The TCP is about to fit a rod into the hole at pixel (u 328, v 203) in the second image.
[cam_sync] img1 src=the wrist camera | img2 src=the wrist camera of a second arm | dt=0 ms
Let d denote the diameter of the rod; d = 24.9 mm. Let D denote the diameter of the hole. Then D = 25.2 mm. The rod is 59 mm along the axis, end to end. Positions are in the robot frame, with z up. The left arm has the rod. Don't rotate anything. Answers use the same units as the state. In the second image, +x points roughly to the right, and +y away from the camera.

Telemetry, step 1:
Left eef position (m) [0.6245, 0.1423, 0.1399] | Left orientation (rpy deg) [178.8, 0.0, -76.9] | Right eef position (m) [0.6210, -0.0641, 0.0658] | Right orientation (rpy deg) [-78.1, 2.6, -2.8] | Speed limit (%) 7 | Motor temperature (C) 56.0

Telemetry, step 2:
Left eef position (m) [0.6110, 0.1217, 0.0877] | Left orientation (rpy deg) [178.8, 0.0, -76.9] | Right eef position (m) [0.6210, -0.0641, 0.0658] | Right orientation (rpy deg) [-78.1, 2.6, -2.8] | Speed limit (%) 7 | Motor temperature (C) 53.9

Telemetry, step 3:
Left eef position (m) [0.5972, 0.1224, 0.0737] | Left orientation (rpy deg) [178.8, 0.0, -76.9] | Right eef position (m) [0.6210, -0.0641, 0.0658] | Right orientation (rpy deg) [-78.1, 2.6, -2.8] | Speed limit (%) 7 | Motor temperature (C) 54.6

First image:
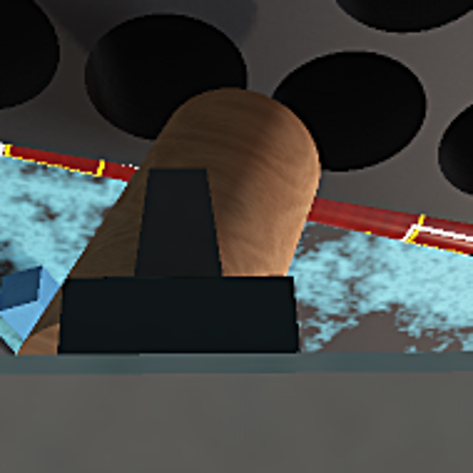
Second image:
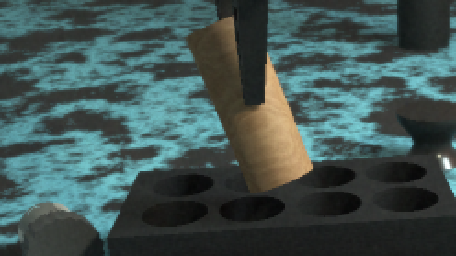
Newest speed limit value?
7%
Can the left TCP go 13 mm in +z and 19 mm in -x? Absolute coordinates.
[0.5782, 0.1224, 0.0867]
